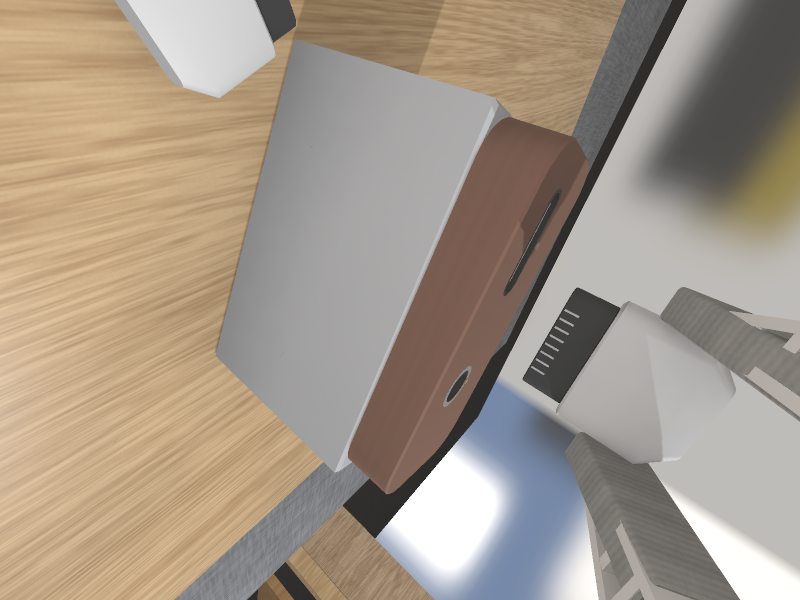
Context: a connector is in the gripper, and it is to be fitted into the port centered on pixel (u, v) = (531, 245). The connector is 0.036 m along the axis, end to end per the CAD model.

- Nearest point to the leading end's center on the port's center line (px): (587, 271)

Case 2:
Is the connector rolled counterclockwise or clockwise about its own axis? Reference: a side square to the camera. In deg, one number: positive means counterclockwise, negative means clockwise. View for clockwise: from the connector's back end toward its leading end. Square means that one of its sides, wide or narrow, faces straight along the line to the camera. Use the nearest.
+17
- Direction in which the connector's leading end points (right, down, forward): [-0.76, -0.48, 0.43]

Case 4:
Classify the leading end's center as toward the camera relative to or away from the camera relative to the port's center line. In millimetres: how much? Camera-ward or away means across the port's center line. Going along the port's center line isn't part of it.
Toward, 0.3 mm
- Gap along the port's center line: 15.2 mm
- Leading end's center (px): (548, 335)
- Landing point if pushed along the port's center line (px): (496, 306)

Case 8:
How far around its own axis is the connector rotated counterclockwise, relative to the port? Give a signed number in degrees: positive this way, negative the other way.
+2
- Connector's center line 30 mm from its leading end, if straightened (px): (675, 406)
